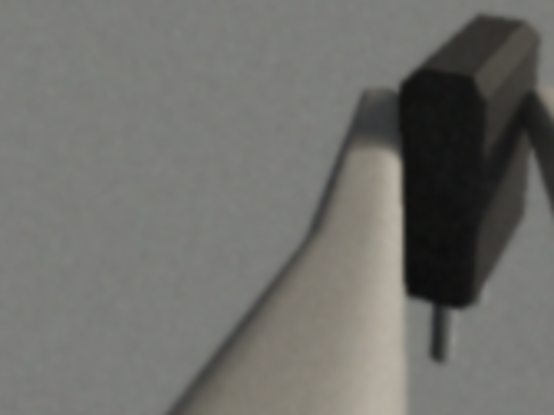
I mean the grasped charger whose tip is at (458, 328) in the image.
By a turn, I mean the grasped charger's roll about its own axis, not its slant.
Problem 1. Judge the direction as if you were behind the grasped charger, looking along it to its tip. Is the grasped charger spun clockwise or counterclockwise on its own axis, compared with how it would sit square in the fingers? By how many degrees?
Clockwise, 23°

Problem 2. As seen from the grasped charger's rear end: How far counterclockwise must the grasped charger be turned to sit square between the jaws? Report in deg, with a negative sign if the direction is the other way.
23

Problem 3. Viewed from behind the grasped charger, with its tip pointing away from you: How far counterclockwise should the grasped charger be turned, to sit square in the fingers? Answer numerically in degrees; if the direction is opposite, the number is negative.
23
